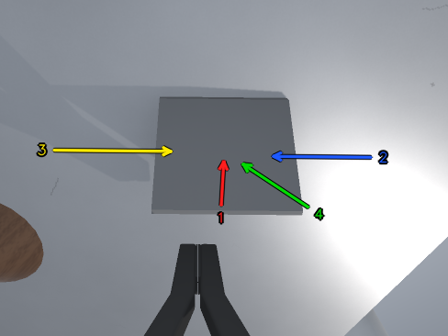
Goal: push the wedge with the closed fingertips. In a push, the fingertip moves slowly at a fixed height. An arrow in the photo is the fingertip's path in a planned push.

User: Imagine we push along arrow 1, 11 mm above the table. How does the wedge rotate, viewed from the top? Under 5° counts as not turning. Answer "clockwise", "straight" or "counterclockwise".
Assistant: straight

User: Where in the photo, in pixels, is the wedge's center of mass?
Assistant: (223, 155)

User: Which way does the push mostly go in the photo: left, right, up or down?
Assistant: up
